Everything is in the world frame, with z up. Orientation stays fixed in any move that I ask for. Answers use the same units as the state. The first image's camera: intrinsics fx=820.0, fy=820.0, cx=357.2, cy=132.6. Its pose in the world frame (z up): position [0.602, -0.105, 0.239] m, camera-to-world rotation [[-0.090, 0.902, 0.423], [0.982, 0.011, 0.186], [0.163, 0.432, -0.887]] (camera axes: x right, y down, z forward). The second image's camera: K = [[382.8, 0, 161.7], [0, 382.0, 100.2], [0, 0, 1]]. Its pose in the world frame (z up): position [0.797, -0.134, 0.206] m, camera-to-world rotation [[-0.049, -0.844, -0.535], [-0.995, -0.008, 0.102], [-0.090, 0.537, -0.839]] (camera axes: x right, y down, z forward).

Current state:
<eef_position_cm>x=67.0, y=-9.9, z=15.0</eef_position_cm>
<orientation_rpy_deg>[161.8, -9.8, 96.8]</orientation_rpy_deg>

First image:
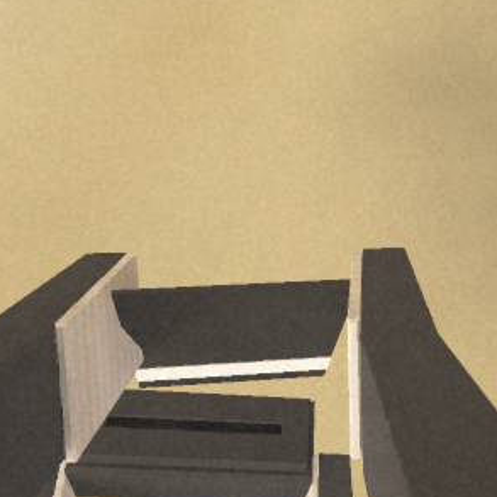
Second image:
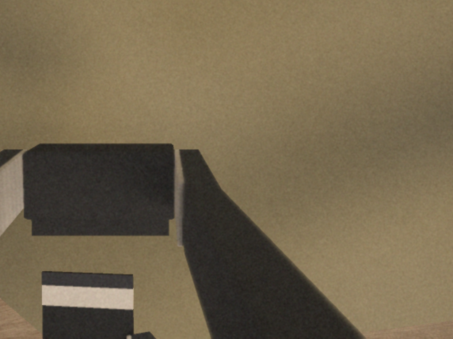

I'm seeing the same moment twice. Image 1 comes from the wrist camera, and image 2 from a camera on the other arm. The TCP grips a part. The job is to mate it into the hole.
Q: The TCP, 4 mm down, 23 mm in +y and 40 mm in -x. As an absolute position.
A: x=63.0, y=-7.6, z=14.6
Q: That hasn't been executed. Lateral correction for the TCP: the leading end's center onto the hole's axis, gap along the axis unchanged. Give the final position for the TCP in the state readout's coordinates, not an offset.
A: x=67.1, y=-10.5, z=15.2
